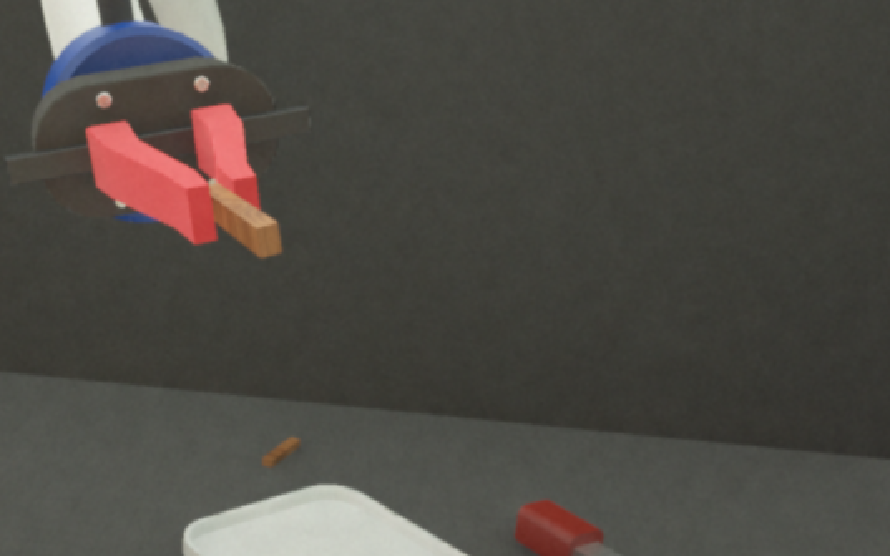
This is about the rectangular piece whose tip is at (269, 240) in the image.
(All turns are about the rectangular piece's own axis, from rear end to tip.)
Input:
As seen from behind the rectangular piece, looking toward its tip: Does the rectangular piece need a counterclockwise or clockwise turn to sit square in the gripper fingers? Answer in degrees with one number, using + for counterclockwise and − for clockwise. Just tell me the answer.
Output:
3

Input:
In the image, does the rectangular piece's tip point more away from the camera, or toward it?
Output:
Toward
